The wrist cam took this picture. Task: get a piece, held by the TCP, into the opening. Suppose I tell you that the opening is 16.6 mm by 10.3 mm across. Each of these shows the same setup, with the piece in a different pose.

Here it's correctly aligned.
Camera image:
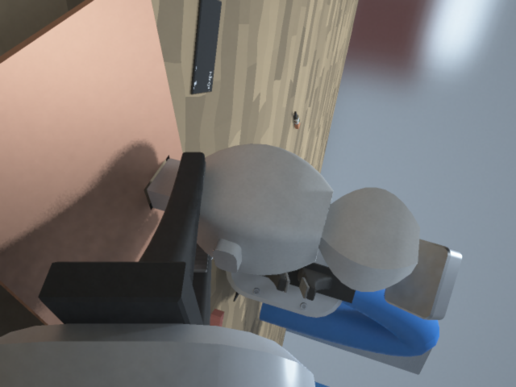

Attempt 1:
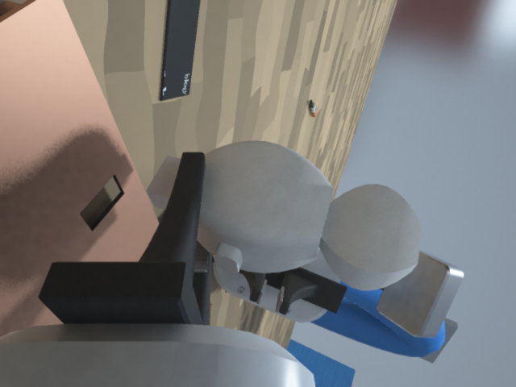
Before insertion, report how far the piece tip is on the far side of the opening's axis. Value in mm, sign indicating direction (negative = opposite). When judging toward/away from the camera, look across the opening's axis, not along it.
6

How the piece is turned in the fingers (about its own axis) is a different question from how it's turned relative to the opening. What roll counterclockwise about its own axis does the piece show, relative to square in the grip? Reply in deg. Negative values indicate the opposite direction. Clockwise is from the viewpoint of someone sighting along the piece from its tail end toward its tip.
7

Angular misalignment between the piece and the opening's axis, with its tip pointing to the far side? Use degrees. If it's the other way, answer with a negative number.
-2

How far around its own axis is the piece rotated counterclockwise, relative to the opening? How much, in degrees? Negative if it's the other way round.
2
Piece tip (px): (159, 180)
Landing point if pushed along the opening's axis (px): (131, 169)

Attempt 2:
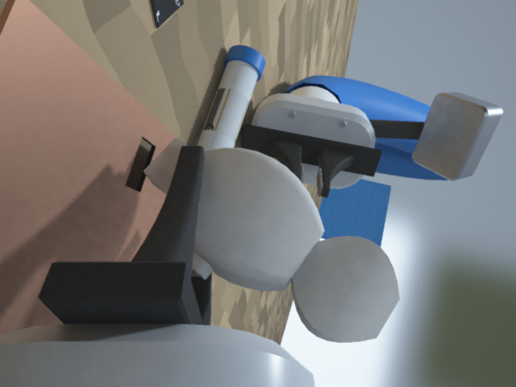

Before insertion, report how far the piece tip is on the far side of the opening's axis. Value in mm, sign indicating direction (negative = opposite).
1

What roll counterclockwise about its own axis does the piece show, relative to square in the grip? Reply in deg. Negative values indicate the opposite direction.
15

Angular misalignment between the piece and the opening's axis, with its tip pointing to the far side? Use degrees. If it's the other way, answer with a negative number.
4

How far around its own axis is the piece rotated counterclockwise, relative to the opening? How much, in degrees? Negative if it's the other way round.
-14
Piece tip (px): (162, 160)
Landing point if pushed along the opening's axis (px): (144, 155)

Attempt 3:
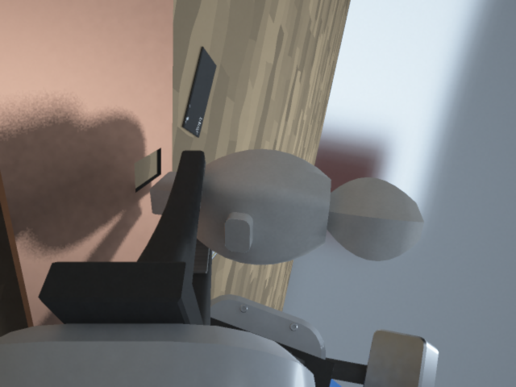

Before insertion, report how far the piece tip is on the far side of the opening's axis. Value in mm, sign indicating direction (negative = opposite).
1

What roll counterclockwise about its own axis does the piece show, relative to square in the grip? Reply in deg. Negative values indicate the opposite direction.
-24

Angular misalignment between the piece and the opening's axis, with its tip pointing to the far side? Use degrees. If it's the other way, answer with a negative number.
-2

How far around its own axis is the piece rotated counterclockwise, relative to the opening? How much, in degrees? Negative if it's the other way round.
0
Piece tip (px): (160, 191)
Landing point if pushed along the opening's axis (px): (145, 188)

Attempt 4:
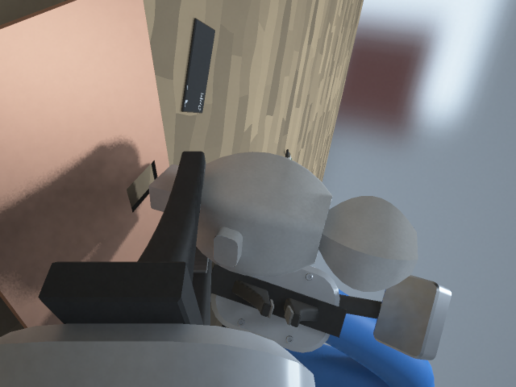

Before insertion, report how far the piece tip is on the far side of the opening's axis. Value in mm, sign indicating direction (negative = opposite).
0

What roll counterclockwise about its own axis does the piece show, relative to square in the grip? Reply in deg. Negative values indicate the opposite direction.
-15

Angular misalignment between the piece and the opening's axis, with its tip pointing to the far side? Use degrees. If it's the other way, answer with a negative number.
-1

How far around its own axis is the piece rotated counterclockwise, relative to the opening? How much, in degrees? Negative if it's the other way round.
-8
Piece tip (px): (161, 185)
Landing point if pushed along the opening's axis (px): (145, 181)

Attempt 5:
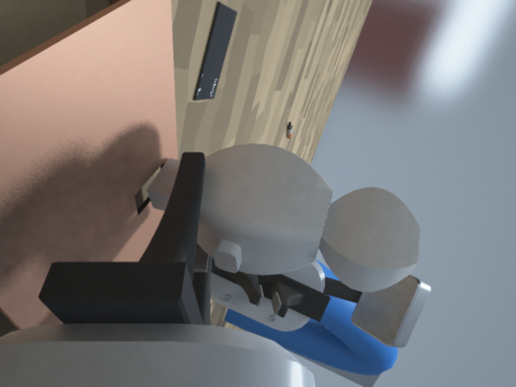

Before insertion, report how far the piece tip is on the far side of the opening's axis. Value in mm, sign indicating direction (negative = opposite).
2

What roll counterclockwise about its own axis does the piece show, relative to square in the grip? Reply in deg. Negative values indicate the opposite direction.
0

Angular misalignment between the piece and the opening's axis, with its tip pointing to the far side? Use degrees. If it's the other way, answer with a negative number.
4

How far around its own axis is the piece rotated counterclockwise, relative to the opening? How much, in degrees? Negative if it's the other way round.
3
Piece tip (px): (160, 182)
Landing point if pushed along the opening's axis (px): (157, 180)

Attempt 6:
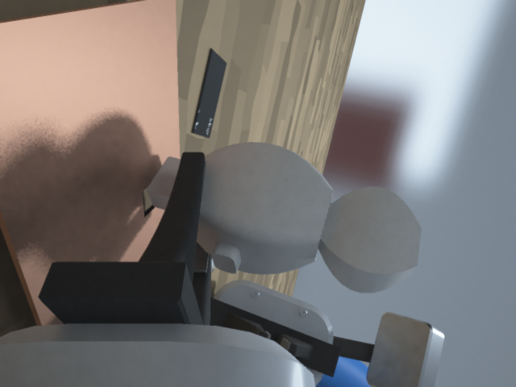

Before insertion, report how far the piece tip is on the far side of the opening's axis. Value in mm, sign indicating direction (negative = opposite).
-5

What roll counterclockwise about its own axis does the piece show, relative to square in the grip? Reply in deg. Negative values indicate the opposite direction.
4

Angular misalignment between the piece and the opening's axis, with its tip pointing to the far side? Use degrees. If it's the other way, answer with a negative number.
0

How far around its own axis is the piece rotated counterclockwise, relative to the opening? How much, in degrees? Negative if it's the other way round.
21
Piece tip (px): (160, 181)
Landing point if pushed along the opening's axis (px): (153, 179)
